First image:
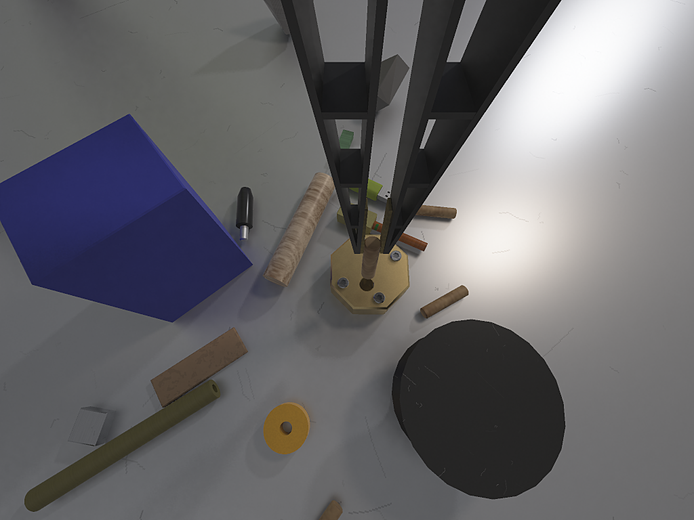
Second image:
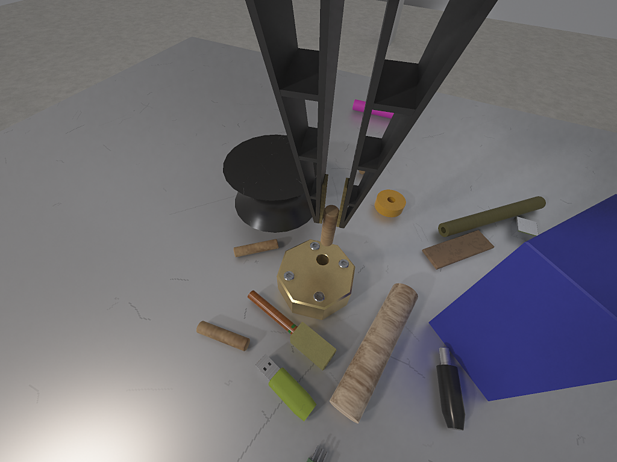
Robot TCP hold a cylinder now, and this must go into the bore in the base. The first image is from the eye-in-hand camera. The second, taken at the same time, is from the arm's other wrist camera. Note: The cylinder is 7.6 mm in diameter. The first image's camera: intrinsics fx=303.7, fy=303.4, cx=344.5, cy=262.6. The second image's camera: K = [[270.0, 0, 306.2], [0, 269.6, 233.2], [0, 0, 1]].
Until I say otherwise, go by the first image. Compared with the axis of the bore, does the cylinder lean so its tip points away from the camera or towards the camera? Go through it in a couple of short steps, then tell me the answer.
If it were straight, the cylinder would be seen about 18° from end-on
It's seen about 24° from end-on
Its upper end leans 24 - 18 = 6° away from the camera, so its tip points towards the camera
Answer: Towards
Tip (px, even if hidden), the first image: [368, 273]
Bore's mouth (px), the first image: [366, 284]
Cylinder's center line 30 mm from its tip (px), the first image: [372, 245]
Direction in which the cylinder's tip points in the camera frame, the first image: [0.01, 0.44, 0.90]
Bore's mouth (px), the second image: [322, 259]
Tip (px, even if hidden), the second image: [326, 241]
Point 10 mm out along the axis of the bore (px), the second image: [323, 251]
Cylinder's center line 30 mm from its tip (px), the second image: [331, 213]
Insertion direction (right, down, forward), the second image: [-0.03, 0.60, 0.80]
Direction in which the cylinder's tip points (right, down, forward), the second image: [-0.02, 0.50, 0.87]
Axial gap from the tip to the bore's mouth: 21.9 mm
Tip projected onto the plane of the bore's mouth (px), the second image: [323, 259]
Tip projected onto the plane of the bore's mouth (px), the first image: [365, 284]
